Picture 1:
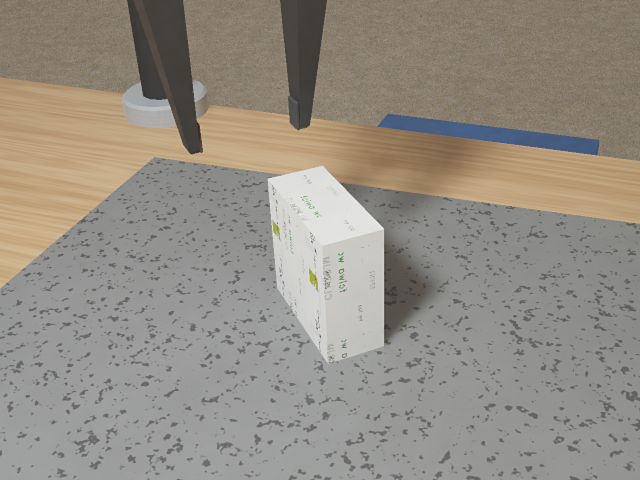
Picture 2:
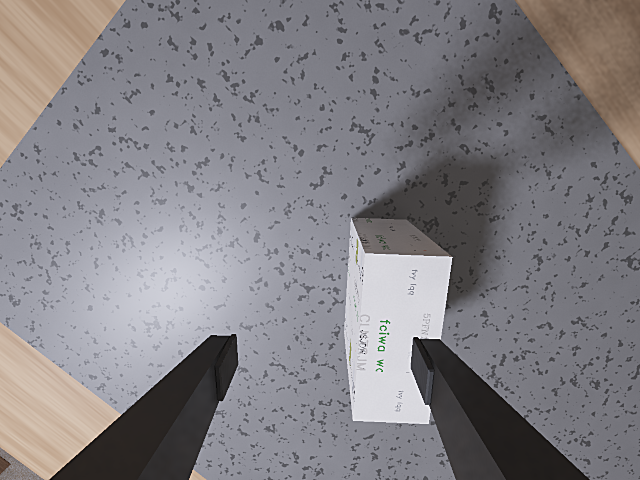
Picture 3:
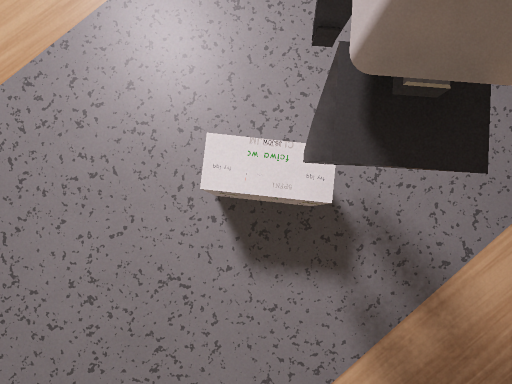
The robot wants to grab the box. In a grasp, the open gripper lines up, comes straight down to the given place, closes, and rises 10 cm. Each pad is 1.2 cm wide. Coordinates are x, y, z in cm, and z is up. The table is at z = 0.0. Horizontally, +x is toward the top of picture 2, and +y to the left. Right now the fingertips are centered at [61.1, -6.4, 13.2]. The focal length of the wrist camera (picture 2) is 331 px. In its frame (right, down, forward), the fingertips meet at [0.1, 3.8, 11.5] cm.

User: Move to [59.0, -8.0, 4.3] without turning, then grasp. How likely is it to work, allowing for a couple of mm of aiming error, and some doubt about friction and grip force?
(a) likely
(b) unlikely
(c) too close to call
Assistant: b

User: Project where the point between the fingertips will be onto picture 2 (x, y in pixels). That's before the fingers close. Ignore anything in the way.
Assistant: [350, 299]
